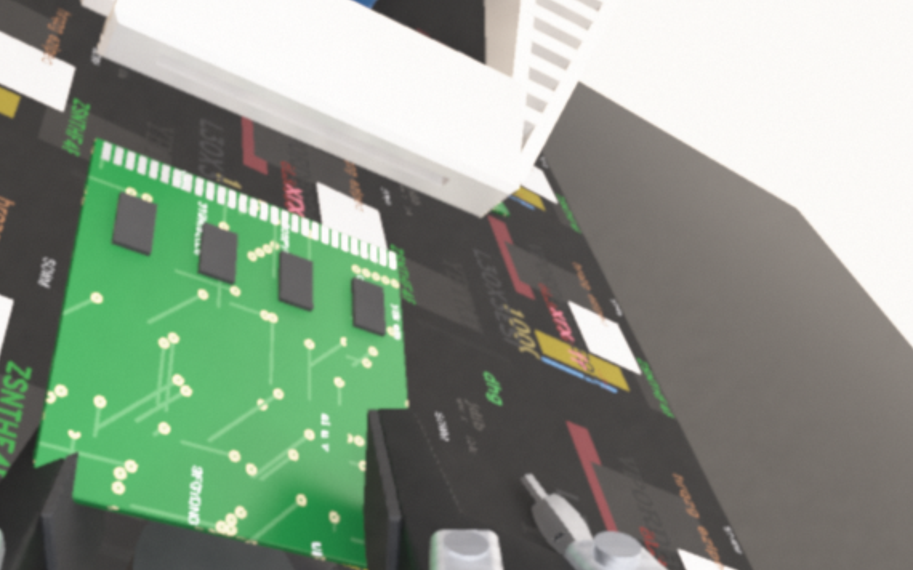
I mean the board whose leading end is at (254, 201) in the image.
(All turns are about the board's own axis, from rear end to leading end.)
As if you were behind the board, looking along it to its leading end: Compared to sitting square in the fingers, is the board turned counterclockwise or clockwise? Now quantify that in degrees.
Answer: 29° clockwise
